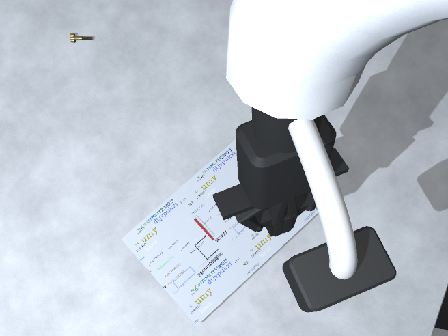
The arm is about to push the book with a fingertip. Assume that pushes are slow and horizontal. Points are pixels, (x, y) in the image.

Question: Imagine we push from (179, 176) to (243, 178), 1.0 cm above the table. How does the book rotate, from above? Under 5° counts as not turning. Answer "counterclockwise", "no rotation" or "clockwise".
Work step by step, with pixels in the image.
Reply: In the image, it goes mostly right.
The center of mass is at (220, 226).
The push's line passes above the center of mass.
Pushing right, above the center of mass, turns it clockwise.
Answer: clockwise
